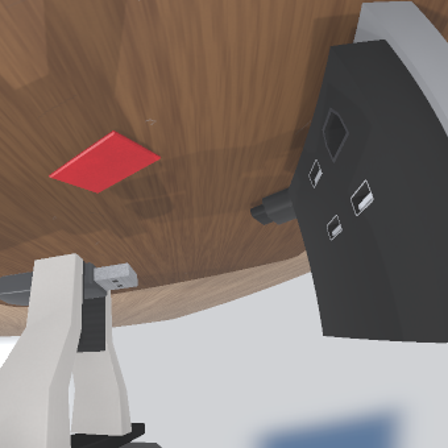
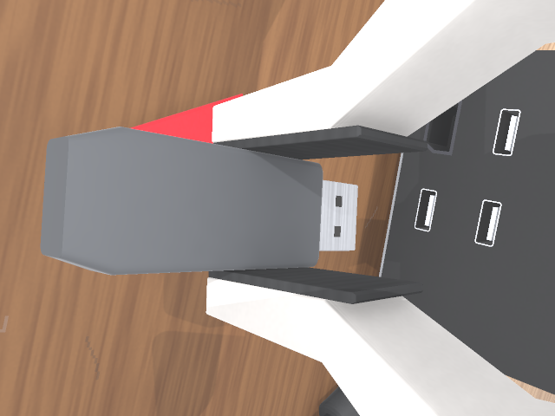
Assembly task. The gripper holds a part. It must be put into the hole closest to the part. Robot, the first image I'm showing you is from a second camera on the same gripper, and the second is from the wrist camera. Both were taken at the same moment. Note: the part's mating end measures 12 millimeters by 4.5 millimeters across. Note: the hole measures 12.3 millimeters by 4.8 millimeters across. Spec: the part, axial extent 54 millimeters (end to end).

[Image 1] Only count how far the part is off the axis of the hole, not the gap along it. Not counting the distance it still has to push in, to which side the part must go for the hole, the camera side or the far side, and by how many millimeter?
To the far side, 1.3 mm.
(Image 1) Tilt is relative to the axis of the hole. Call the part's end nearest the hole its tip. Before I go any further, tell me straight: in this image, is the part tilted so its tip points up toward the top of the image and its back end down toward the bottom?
No
